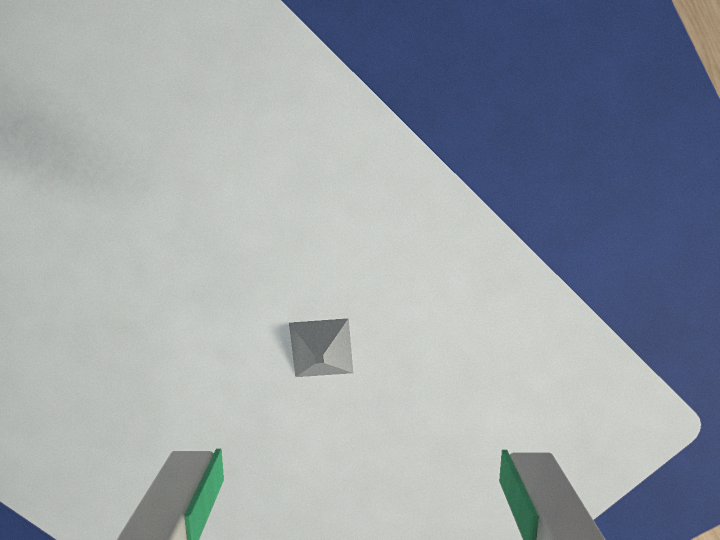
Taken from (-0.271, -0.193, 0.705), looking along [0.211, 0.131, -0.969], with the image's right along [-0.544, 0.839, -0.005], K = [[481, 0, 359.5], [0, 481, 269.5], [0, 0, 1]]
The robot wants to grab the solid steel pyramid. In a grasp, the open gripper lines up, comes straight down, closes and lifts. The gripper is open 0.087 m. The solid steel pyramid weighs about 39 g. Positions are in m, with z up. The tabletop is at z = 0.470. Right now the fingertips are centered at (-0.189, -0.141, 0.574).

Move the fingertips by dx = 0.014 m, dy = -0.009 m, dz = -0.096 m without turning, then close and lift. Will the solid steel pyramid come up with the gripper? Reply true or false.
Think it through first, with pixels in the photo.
Open fingertips: (247, 355) and (417, 356)
Their height above the table: 0.008 m
Way in: clear.
The fingers overlap it by 0.006 m from their tips.
They meet a corner or a slope.
That's too steep for friction to hold.
Answer: false
